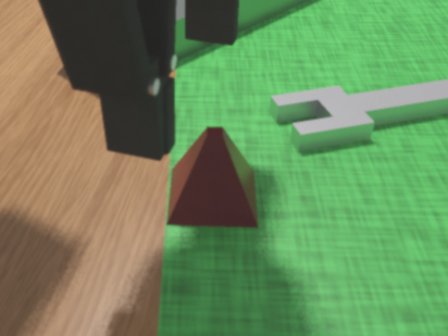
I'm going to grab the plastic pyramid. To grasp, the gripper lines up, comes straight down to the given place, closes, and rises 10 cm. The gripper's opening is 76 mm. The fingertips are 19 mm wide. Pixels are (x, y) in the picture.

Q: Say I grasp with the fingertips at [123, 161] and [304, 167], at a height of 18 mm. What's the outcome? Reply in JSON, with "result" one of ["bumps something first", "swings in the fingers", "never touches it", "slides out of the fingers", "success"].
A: {"result": "success"}
